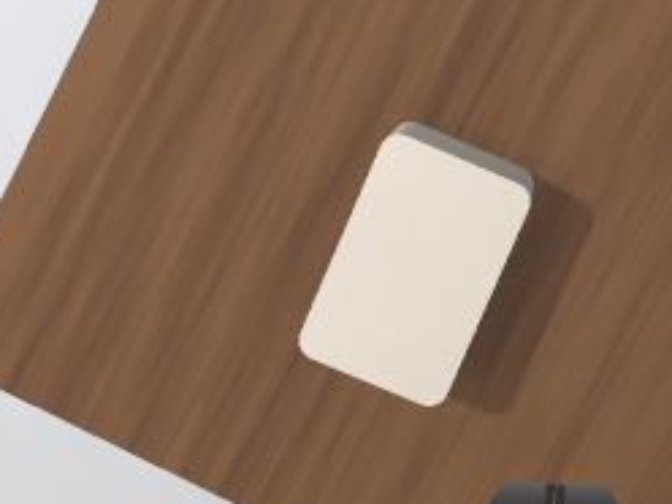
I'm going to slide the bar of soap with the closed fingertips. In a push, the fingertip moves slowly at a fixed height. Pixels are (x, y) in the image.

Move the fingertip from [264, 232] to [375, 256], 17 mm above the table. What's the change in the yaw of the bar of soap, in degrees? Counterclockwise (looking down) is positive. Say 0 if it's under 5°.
0
